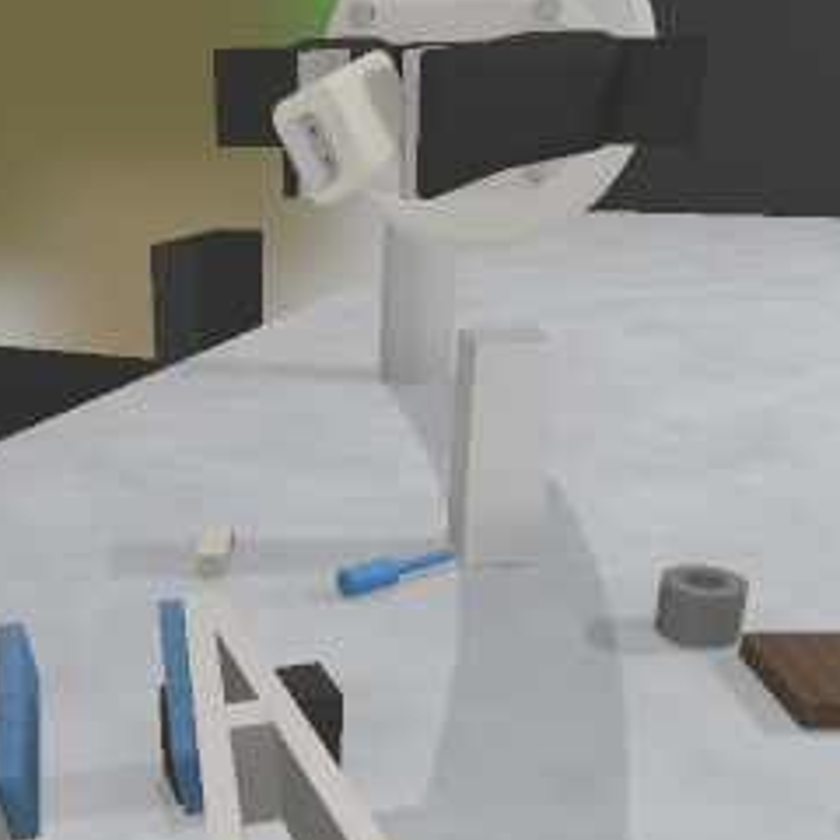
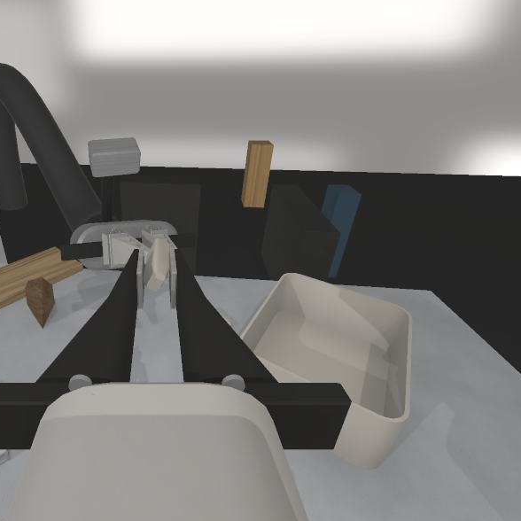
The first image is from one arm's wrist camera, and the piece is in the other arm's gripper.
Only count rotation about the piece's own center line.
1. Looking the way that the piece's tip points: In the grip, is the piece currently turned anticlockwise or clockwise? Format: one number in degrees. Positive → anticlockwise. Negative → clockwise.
-26
